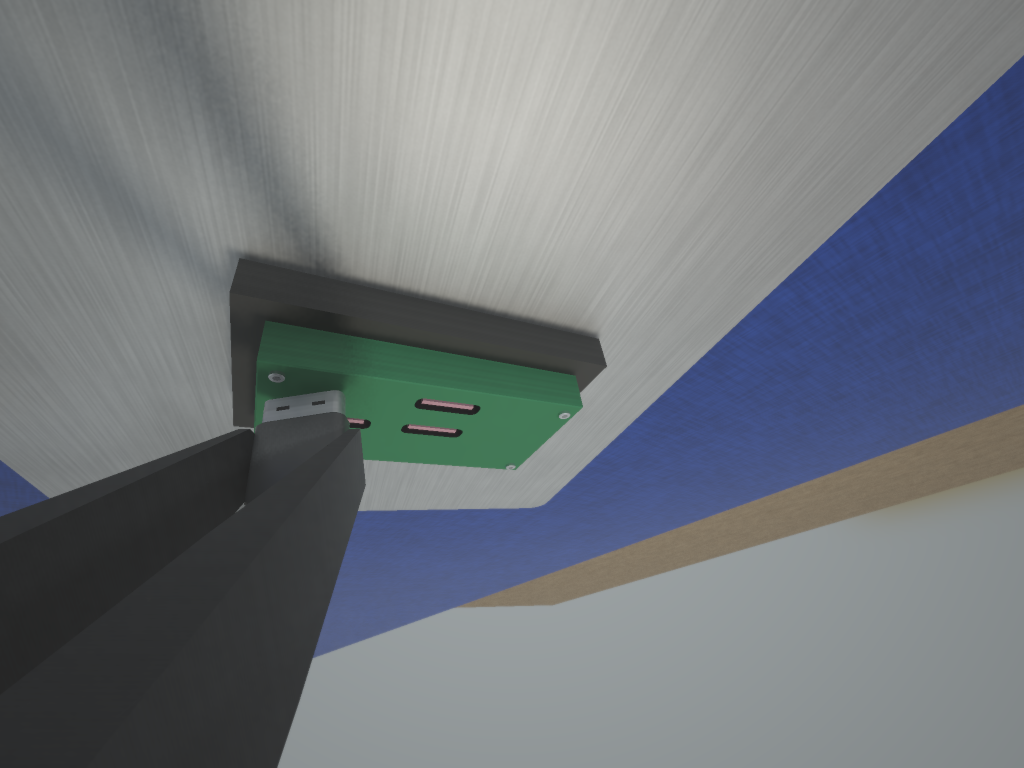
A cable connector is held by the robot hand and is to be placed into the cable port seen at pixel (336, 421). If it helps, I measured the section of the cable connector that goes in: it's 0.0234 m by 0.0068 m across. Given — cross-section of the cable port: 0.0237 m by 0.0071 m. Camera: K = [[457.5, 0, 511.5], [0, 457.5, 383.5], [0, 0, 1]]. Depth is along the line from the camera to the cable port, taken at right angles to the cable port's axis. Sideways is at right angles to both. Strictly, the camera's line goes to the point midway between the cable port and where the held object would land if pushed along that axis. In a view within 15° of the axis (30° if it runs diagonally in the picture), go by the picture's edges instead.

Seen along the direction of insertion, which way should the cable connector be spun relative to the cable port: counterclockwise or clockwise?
It should be spun clockwise.

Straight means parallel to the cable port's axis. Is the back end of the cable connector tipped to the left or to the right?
right

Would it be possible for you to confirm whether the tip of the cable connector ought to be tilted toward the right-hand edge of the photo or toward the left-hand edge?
It ought to be tilted toward the right-hand edge.

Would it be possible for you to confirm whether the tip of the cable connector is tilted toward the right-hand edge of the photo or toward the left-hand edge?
It is tilted toward the left-hand edge.

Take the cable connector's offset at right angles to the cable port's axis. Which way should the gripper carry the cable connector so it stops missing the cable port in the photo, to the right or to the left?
It should carry it to the right.

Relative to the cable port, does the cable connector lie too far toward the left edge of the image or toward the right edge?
It lies too far toward the left edge.

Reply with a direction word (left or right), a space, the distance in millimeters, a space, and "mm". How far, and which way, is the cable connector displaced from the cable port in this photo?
left 9.8 mm

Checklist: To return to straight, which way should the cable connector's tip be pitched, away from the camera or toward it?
The tip should be pitched 2° toward the camera.

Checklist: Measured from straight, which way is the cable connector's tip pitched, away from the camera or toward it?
The tip is pitched 2° away from the camera.

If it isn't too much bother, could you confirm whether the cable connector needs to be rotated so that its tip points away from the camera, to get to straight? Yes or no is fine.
No

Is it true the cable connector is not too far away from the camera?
Yes

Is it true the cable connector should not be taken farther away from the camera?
No

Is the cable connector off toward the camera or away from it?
toward
